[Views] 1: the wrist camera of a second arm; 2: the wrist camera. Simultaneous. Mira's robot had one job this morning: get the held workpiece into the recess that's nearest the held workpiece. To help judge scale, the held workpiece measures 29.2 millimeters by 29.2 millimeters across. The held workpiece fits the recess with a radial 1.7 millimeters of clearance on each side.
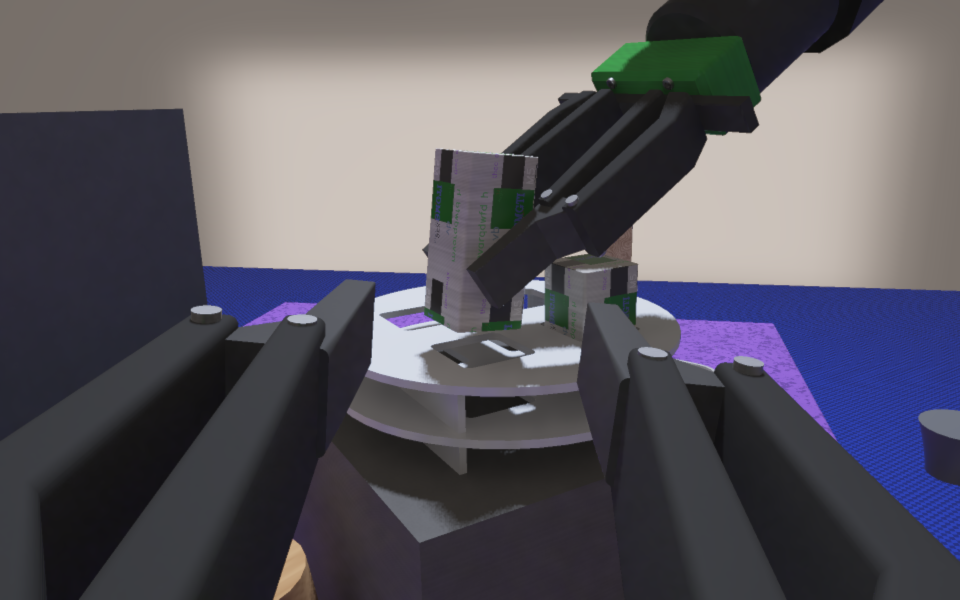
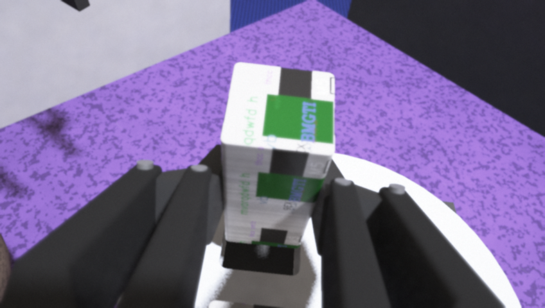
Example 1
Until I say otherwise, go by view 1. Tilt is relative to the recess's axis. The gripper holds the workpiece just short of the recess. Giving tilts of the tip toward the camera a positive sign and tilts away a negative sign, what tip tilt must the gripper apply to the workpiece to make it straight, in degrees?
-3°

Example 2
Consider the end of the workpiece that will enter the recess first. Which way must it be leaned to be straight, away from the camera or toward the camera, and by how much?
Away from the camera, 3°

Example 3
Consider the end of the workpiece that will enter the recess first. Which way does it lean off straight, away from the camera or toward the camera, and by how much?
Toward the camera, 3°

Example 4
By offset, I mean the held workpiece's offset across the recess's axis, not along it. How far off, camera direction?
2.1 mm too close to the camera.

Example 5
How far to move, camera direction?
2.1 mm away from the camera.

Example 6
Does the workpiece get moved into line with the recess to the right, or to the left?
right

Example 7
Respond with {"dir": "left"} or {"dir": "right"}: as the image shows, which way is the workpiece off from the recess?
{"dir": "left"}

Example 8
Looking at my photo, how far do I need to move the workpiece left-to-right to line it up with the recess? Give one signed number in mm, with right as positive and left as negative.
+3.9 mm

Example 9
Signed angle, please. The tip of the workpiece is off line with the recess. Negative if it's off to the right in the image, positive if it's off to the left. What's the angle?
6°

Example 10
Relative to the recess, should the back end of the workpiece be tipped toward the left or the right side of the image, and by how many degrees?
Toward the left side, 6 degrees
